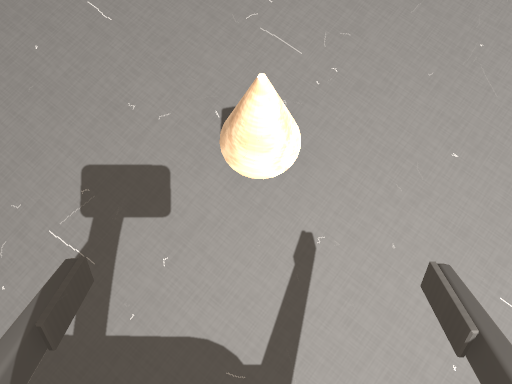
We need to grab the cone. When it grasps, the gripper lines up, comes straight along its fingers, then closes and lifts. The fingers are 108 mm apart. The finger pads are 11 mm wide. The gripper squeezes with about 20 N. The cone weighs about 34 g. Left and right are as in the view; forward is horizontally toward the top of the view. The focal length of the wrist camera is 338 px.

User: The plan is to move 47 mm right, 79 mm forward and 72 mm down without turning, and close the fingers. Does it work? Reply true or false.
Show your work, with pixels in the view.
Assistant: Open fingertips: (244, 130) and (429, 133)
Their height above the table: 20 mm
Way in: a finger hits the cone at (241, 132).
Answer: false

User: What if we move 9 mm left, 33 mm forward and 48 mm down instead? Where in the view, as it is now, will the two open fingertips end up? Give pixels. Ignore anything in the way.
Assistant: (127, 198) and (350, 201)

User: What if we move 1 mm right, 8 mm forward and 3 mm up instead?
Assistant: (93, 243) and (430, 248)

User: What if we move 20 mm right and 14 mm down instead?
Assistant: (165, 268) and (461, 272)
